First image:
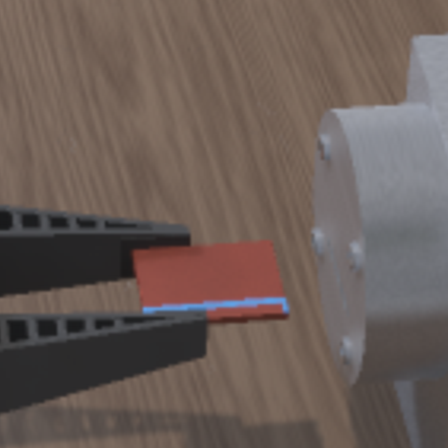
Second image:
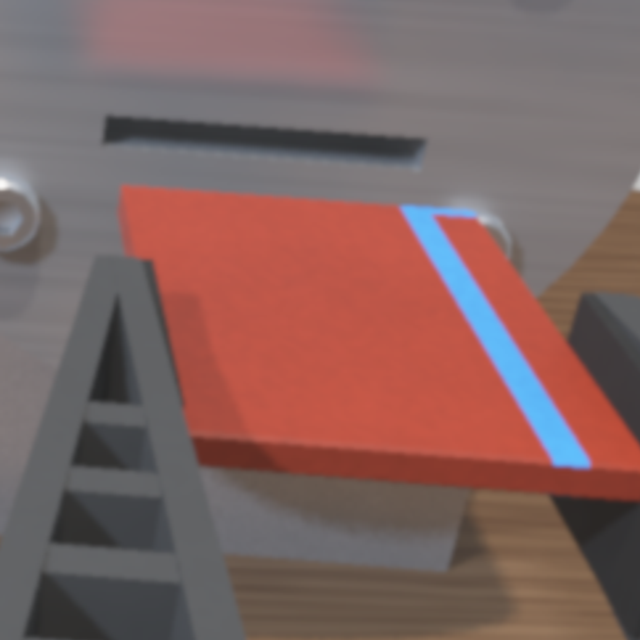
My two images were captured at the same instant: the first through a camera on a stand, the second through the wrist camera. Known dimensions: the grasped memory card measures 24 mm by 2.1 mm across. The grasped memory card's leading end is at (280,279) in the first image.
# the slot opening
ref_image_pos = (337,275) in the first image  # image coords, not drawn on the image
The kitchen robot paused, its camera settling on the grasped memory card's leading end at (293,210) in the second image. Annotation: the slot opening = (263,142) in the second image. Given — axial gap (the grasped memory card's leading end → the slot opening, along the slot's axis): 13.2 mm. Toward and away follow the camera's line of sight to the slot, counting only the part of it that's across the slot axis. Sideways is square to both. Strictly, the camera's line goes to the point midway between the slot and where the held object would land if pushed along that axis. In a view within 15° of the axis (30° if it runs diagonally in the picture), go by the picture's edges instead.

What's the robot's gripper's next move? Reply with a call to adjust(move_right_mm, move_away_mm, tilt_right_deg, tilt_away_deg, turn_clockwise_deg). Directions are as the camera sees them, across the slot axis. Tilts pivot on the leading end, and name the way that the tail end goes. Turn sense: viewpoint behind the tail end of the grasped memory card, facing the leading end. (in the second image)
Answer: adjust(0.0, 0.1, 0, 0, 0)
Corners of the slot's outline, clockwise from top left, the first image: (328,234), (347,308), (347,316), (327,243)
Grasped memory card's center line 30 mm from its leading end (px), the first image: (147,289)
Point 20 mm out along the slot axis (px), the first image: (250,281)
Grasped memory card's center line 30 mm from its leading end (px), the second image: (397,446)
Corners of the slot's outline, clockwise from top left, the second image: (105,115), (428,138), (420,170), (101,147)
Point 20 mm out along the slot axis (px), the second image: (312,254)
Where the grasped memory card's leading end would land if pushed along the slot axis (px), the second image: (262,141)
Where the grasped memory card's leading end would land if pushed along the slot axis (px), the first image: (337,274)
